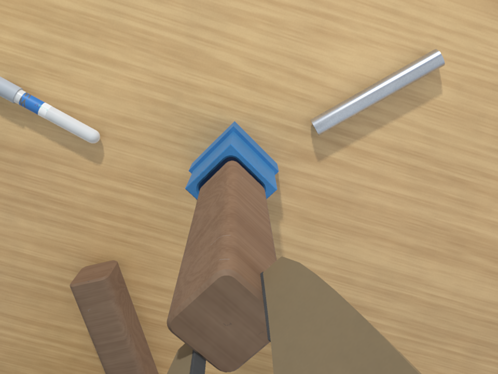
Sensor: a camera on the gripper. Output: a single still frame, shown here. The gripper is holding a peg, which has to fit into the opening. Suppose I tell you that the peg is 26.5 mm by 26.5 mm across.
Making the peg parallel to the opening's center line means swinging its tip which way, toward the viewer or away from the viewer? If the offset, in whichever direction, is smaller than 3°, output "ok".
ok
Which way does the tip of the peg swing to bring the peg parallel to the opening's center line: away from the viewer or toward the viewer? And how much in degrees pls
away, 1°
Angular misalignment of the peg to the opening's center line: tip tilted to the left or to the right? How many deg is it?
left, 2°
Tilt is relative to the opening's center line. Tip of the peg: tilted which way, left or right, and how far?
2° to the left
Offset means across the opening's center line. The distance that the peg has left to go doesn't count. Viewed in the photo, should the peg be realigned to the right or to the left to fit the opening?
Left
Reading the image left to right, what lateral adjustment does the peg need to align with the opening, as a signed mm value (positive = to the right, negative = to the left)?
-0.8 mm
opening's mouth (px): (231, 189)
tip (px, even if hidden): (232, 191)
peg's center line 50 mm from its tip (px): (230, 231)
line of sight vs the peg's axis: 19°
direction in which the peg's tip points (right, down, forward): [-0.02, -0.31, 0.95]
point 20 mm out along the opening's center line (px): (229, 202)
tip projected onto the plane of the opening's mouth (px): (232, 190)
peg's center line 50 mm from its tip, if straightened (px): (227, 229)
